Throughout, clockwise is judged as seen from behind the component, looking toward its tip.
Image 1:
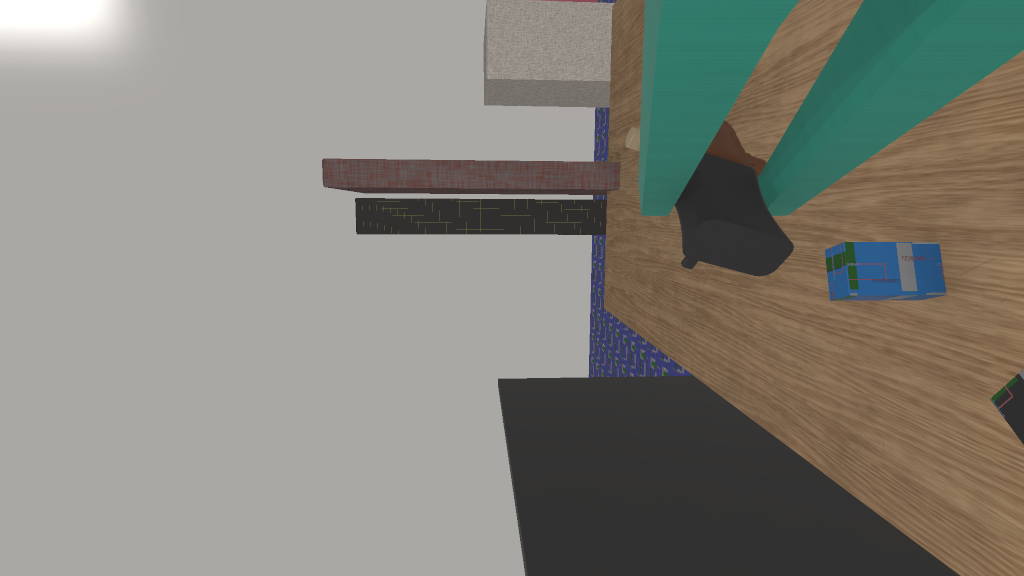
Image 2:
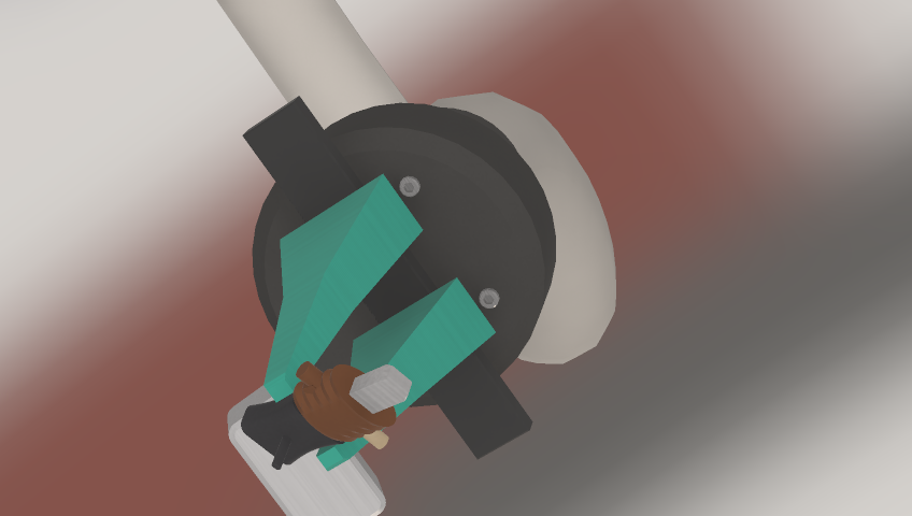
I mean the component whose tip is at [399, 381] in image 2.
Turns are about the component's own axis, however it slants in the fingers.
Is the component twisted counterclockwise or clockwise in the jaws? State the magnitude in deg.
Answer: clockwise, 19 deg
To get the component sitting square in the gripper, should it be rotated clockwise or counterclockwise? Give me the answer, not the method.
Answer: counterclockwise
